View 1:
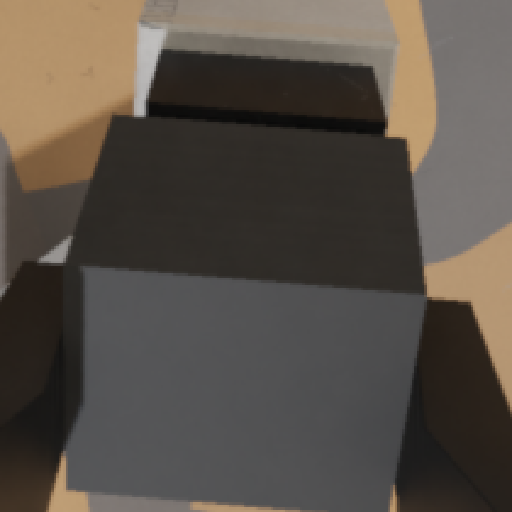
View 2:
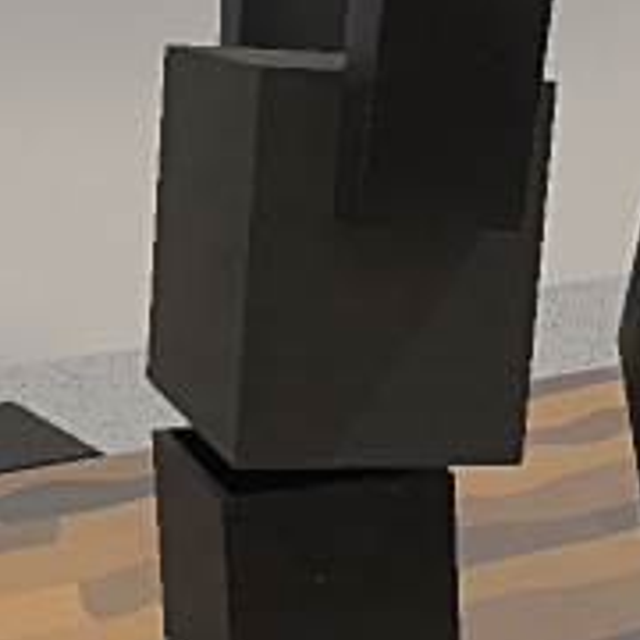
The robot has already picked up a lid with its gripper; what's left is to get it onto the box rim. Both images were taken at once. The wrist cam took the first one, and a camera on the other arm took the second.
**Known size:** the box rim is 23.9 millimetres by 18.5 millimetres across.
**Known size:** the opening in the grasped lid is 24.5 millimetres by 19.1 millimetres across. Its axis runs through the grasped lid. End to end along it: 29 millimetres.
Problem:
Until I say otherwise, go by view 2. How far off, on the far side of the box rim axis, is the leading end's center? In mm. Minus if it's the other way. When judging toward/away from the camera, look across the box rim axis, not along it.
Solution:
0.2
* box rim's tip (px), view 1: (258, 200)
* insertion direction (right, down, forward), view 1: [0.03, -0.47, 0.88]
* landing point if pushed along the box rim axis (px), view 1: (251, 221)
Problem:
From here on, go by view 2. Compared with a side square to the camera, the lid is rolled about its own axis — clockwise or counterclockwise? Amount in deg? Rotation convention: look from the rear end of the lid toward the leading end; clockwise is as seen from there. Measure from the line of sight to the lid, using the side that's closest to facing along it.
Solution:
counterclockwise, 19°
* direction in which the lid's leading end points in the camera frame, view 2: [-0.07, 0.99, 0.15]
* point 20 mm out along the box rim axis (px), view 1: (256, 281)
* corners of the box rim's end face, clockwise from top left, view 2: (151, 429), (353, 405), (454, 472), (221, 503)
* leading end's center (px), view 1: (250, 229)
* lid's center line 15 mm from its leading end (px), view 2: (334, 239)
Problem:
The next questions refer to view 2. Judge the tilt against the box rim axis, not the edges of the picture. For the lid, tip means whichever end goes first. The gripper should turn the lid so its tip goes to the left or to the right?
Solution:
So the tip goes to the right.
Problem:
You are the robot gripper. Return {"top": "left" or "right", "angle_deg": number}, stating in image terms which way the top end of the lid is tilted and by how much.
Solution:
{"top": "right", "angle_deg": 7}
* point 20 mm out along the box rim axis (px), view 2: (281, 207)
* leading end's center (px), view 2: (321, 421)
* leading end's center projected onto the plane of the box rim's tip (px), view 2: (322, 448)
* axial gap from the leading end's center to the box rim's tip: 2.2 mm
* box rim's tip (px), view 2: (293, 449)
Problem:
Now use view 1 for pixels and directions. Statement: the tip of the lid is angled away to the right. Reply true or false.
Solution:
true
